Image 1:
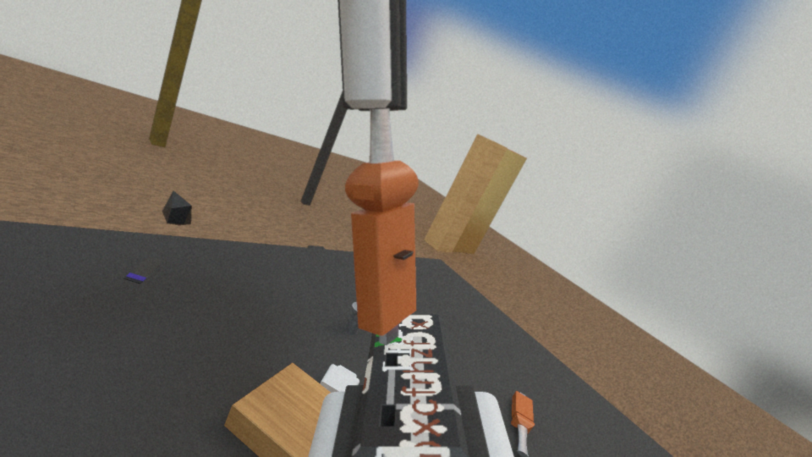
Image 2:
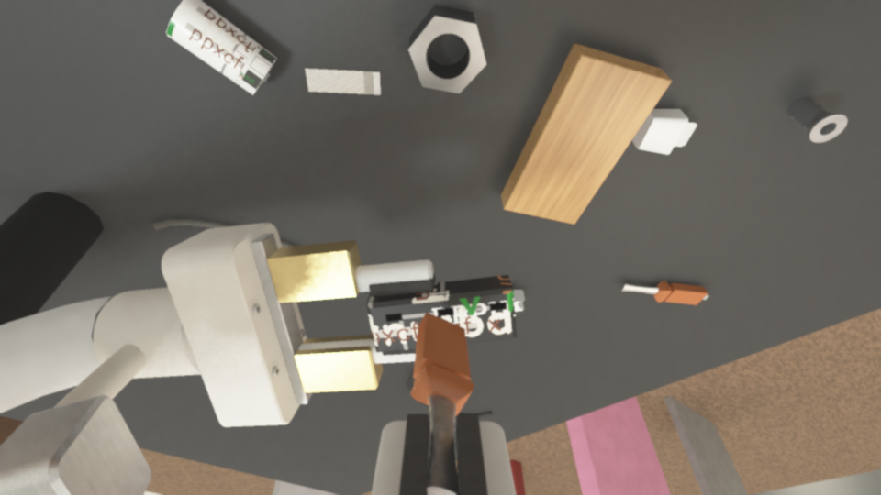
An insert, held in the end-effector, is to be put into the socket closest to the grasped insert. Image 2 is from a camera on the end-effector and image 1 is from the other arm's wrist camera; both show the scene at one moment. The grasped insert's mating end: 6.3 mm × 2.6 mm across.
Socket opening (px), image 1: (391, 359)
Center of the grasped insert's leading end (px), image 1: (389, 339)
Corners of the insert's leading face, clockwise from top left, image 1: (379, 343), (391, 333), (398, 336), (386, 345)
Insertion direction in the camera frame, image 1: [0.02, 0.96, 0.27]
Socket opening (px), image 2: (445, 312)
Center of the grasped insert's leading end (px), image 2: (441, 320)
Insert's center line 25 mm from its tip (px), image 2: (441, 352)
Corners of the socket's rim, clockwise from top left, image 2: (437, 309), (453, 307), (454, 314), (438, 316)
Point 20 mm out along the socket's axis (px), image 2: (446, 335)
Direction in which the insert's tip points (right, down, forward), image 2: [0.03, -0.33, 0.94]
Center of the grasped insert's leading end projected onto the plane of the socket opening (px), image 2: (441, 311)
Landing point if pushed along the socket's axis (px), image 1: (389, 363)
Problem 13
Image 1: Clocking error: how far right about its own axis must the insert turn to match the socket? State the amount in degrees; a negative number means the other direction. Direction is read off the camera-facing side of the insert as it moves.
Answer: +33
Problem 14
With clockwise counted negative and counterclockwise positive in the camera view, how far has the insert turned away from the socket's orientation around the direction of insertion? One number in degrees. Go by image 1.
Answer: -33°
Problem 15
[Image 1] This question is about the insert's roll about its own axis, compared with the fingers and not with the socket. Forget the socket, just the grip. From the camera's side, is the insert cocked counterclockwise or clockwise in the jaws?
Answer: clockwise
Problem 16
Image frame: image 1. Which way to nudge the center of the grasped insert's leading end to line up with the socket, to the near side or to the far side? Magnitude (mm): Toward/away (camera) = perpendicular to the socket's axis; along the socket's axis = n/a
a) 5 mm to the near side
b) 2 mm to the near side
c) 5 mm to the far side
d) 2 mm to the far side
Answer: d
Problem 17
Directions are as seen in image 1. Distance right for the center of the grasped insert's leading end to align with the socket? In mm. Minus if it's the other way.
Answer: +1
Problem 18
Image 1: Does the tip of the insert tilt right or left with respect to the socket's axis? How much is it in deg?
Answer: 1 degree right
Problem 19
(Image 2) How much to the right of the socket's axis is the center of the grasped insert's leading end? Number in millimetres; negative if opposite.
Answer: -2
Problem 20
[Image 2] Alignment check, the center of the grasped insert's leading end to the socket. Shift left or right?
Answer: Right
